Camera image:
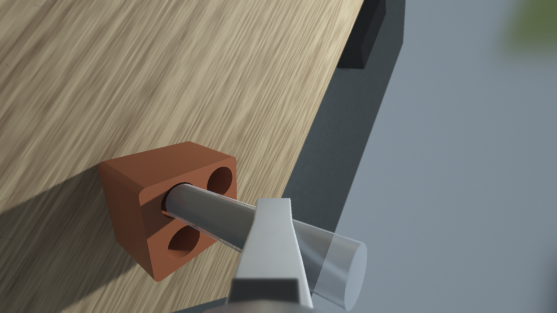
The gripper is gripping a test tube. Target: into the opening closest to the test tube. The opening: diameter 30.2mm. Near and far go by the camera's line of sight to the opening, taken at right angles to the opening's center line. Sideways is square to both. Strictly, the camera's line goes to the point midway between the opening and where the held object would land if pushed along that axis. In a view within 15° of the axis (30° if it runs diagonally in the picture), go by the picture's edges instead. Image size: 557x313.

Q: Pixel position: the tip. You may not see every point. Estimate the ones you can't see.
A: (182, 200)

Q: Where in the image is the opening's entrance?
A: (180, 200)

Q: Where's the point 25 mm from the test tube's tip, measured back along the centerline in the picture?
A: (200, 208)

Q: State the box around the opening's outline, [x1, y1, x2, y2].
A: [160, 182, 196, 218]

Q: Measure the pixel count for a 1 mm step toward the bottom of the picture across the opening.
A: 1.4

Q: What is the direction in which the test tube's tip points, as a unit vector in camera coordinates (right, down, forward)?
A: [-0.79, -0.11, 0.60]

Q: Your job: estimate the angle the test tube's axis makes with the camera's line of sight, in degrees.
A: 33

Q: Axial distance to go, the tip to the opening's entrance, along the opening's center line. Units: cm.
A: 0.33 cm

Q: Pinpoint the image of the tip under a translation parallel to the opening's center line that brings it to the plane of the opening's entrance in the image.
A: (179, 198)

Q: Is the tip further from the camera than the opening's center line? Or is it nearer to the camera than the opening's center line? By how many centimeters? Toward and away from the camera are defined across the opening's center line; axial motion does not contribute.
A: 0.12 cm nearer

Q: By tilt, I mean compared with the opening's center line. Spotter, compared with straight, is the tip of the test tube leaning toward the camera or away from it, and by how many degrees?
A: Away from the camera, 9°

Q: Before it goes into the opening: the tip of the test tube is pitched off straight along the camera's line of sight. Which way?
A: Away from the lens
